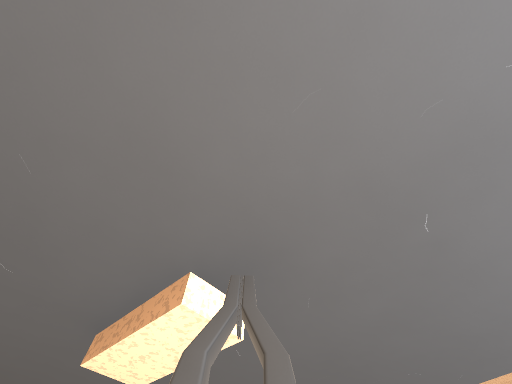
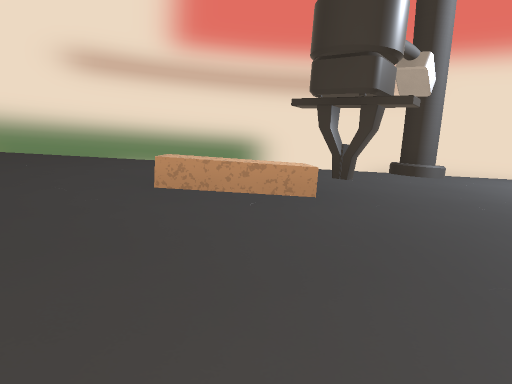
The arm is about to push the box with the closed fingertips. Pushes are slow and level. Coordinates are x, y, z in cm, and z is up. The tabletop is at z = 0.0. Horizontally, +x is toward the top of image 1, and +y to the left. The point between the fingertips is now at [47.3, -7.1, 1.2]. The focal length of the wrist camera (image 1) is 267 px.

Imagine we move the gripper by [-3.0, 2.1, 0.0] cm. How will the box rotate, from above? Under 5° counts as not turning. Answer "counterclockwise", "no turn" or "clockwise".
no turn

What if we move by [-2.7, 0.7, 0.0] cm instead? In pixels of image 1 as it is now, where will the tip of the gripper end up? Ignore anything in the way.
[232, 310]

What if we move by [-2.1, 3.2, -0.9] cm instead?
[192, 291]

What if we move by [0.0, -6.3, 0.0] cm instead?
[360, 285]

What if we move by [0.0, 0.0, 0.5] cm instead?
[242, 290]
